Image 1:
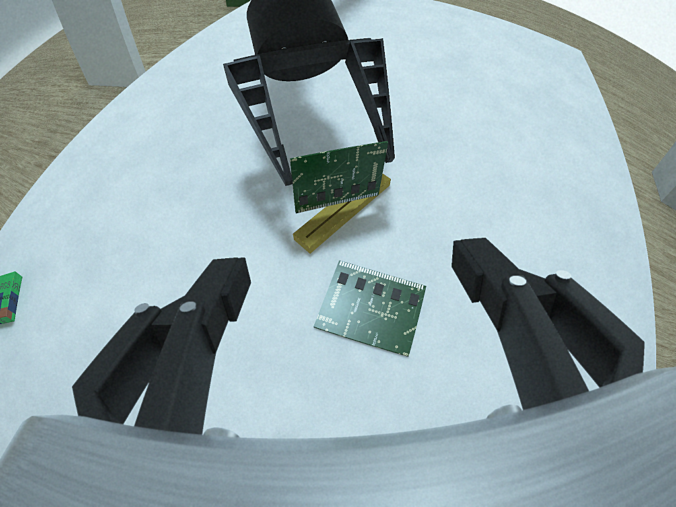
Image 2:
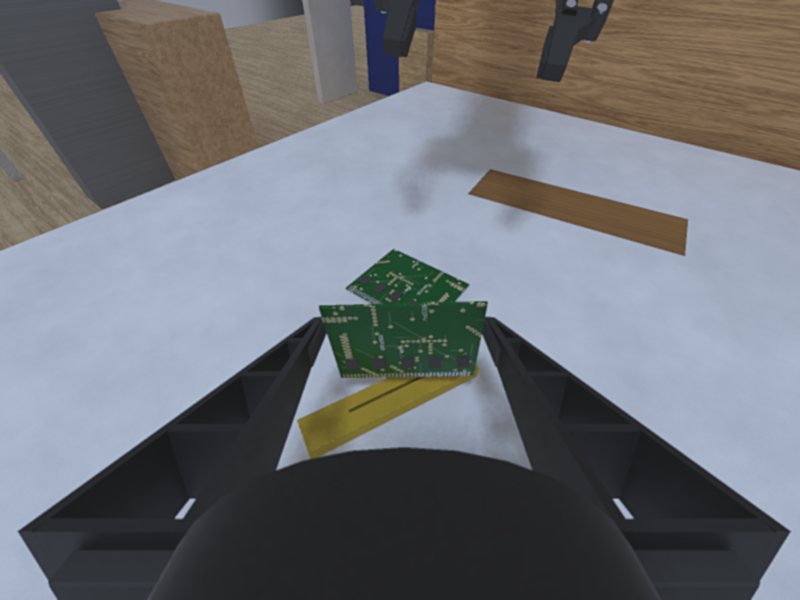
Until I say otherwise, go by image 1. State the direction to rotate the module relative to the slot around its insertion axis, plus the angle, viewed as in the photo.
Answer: counterclockwise, 28.5°
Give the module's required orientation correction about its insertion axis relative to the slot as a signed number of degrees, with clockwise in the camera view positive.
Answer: -28.5°
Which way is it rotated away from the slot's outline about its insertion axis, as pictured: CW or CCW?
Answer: CW
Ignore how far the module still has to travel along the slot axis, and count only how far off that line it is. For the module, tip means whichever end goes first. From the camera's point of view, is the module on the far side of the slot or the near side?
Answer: The far side
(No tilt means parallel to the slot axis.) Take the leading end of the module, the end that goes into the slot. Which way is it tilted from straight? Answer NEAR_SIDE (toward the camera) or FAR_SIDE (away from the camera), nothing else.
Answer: NEAR_SIDE
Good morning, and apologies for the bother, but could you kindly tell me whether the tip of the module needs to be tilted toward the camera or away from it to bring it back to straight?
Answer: Away
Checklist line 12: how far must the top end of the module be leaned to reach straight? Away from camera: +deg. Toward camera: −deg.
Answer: -2.0°
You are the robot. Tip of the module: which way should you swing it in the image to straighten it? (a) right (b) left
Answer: a
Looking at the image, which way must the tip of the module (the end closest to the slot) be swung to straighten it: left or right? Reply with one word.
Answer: right
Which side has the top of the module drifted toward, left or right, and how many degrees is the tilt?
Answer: Right, 1.6°
